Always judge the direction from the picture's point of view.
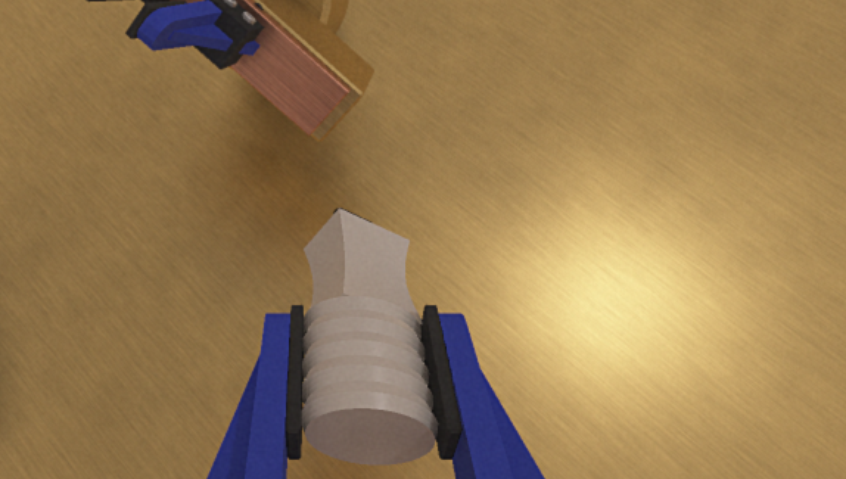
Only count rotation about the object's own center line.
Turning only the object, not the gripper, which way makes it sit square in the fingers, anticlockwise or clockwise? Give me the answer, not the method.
Anticlockwise
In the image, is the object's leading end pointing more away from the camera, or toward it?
Away
